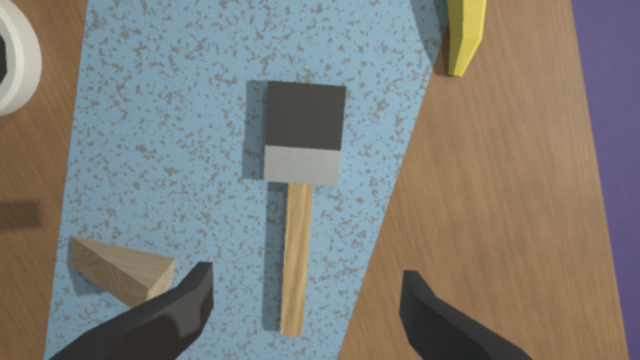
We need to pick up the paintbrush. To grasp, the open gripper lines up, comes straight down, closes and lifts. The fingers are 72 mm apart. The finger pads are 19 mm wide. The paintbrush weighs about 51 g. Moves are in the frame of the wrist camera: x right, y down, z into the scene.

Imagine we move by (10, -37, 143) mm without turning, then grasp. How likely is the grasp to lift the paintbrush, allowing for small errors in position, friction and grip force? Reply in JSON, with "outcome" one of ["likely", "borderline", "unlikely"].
{"outcome": "unlikely"}

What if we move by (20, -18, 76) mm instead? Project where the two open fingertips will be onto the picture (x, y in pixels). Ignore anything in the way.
(283, 218) and (409, 223)

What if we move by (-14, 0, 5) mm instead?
(181, 281) and (363, 288)

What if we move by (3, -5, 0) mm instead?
(220, 271) and (408, 279)

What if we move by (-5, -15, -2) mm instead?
(198, 247) and (389, 255)

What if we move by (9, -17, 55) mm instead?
(258, 224) and (396, 230)

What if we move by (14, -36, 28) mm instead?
(260, 188) and (418, 195)

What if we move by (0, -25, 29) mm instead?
(230, 213) and (388, 220)

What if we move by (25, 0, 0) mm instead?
(279, 284) and (466, 292)
